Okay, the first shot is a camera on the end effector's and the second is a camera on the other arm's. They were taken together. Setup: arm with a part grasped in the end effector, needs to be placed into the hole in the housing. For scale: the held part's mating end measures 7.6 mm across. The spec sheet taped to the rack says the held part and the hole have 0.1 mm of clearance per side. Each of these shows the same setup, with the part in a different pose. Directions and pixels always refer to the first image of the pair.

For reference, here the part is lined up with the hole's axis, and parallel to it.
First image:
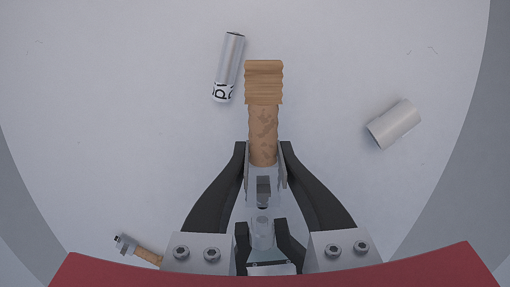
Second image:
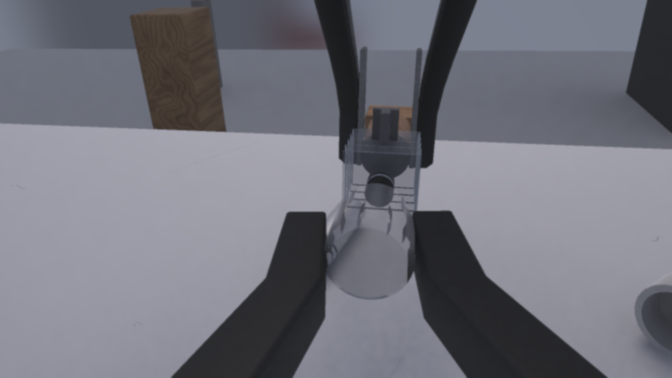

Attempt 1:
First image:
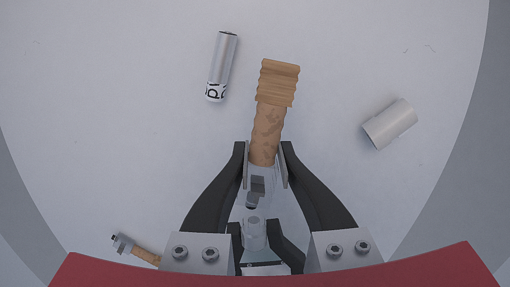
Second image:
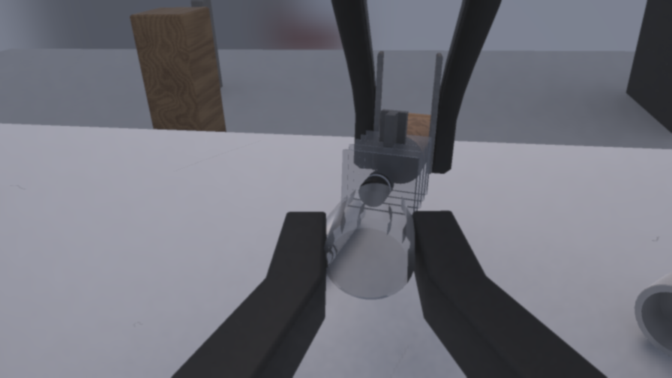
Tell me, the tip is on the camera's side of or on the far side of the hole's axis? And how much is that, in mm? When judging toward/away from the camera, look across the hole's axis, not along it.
0 mm

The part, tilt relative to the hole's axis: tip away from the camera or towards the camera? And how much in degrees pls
towards, 1°

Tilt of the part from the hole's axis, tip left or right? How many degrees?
left, 11°

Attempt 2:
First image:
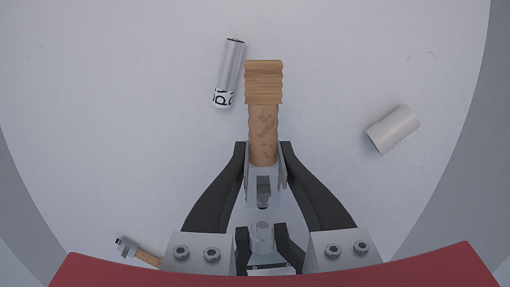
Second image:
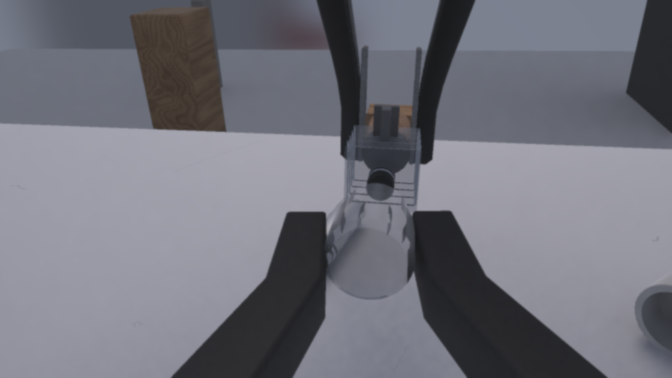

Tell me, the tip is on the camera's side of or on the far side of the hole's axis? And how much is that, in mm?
0 mm

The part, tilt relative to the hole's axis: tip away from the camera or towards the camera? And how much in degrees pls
0°

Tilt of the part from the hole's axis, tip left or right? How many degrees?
0°

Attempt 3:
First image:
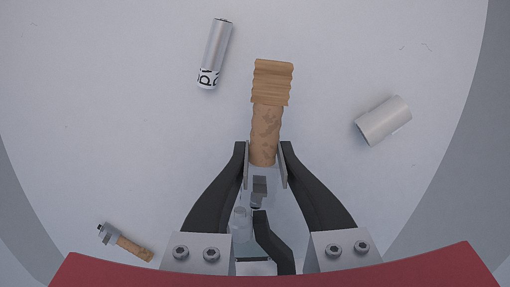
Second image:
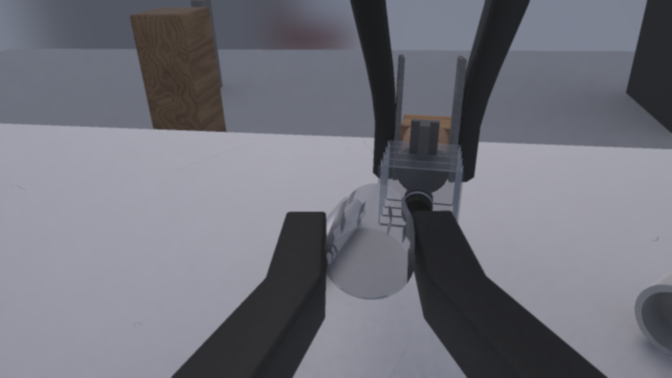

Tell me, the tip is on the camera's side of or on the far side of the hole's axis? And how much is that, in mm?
far side, 1 mm

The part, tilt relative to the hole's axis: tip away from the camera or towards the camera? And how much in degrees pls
0°

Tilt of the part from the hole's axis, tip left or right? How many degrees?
left, 3°

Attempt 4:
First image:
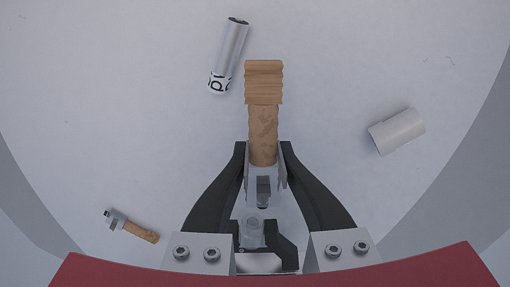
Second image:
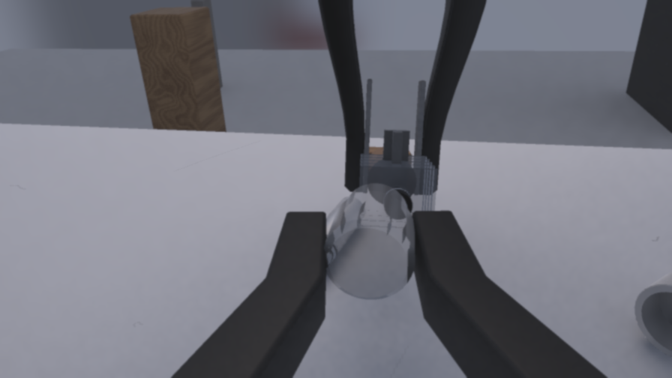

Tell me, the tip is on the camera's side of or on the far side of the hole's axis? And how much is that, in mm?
far side, 4 mm

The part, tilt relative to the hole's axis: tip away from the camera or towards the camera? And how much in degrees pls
towards, 9°

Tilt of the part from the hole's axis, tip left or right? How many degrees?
right, 6°

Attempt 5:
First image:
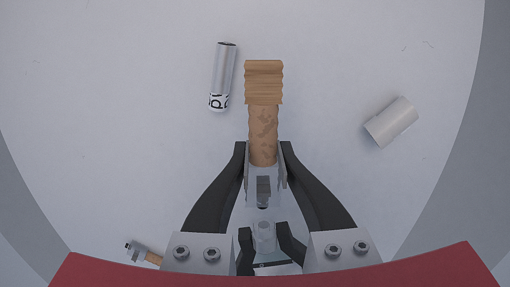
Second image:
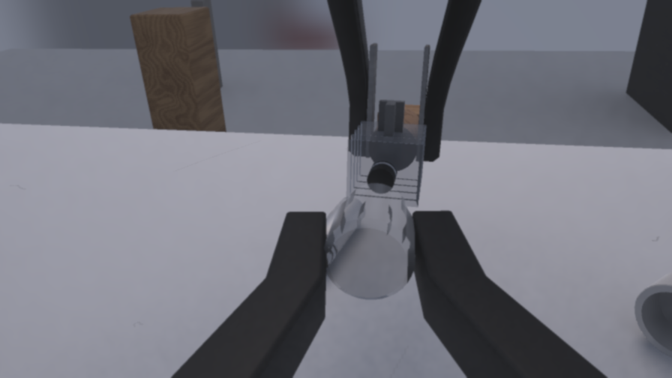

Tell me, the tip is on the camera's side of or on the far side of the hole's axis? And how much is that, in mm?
camera's side, 1 mm

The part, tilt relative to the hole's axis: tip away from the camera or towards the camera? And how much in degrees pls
towards, 1°

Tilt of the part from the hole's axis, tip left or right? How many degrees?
left, 4°
